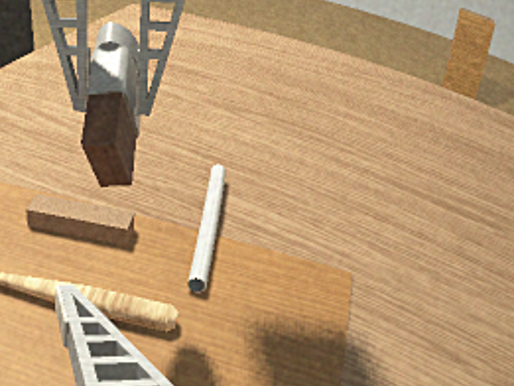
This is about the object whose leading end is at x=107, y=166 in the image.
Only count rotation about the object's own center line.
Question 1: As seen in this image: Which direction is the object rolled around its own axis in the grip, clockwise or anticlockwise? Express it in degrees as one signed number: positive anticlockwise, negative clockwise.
11.5
